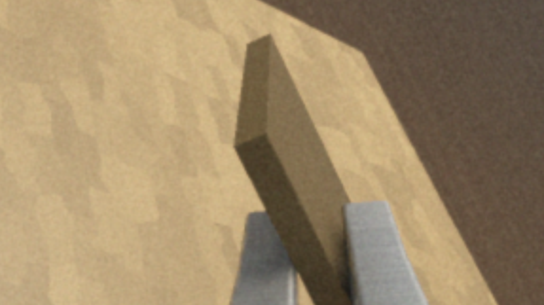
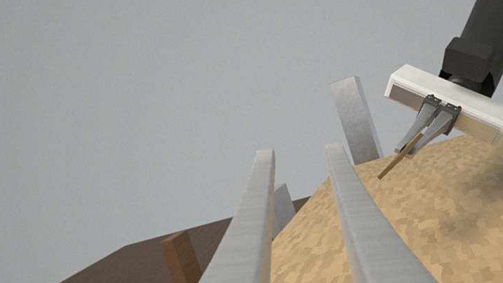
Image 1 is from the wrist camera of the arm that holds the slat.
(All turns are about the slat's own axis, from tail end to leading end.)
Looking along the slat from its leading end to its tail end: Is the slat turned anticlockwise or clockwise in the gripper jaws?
clockwise

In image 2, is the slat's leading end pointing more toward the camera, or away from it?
toward

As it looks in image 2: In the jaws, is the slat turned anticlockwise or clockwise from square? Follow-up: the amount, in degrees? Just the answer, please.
20° clockwise
